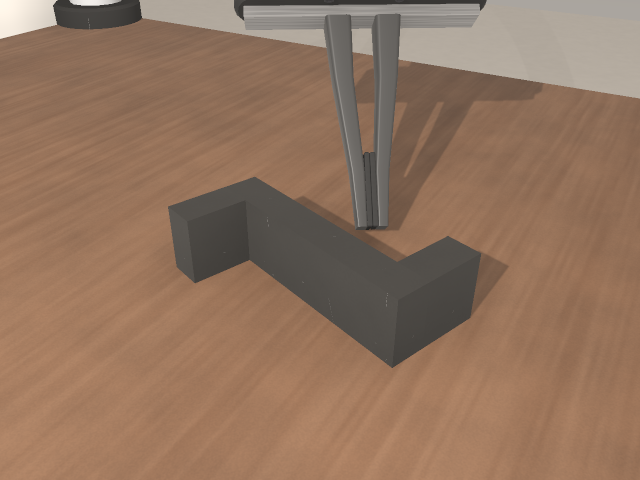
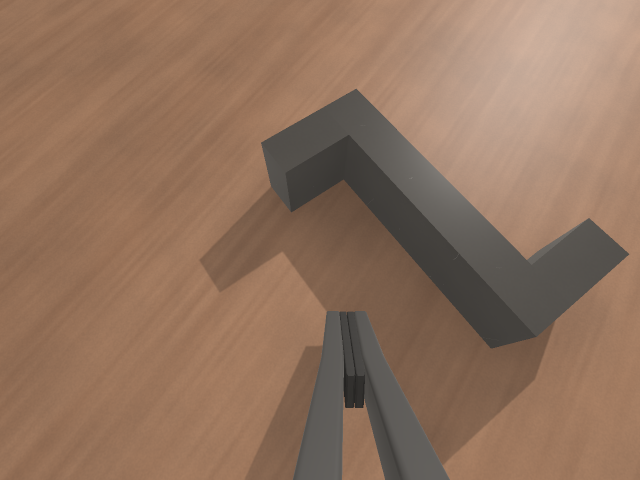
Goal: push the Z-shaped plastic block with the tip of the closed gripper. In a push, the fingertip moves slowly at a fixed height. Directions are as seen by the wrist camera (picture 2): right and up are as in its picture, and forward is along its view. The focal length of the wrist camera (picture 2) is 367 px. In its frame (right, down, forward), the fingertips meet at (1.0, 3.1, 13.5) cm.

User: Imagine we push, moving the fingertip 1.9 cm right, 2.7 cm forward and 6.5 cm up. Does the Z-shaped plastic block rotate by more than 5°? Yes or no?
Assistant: Yes

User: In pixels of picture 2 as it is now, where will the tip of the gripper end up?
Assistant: (385, 164)

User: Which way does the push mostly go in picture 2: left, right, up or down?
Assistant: up

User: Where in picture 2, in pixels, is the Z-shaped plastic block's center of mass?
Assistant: (421, 214)

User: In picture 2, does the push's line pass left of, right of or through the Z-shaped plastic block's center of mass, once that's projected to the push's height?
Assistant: Left of it

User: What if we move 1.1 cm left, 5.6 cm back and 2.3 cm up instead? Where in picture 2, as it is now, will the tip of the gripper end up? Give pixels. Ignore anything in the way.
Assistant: (312, 279)

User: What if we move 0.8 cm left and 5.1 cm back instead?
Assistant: (327, 376)

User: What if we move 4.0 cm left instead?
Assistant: (236, 326)
